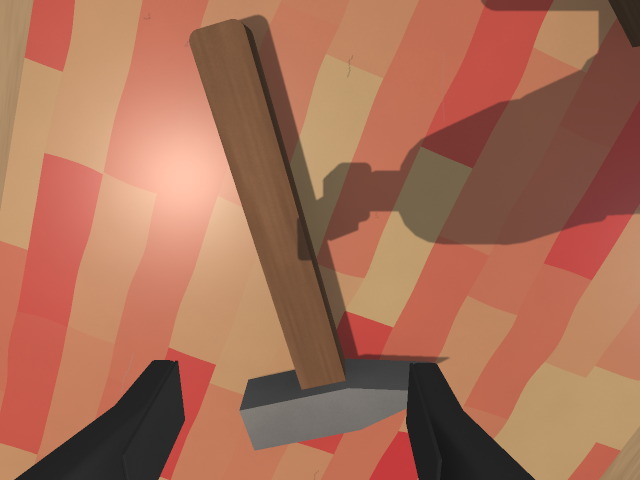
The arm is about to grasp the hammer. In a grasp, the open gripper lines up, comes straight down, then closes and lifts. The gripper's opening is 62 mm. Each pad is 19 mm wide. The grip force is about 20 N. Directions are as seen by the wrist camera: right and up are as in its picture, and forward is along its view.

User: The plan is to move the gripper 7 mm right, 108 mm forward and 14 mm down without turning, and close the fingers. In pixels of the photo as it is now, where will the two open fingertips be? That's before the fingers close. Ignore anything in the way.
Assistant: (259, 348) and (380, 349)

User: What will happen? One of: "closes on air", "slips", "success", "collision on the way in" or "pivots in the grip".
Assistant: success

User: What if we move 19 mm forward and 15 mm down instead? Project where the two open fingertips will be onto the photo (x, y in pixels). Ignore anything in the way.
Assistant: (200, 417) and (395, 420)
